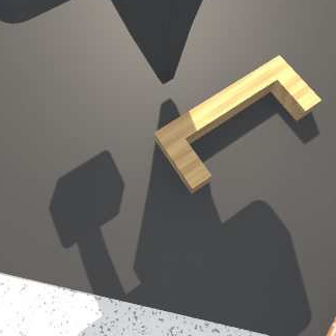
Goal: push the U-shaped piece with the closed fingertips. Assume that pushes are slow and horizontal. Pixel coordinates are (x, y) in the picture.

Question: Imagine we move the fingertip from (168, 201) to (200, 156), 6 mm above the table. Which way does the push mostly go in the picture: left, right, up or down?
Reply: up

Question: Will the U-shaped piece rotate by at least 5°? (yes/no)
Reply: no
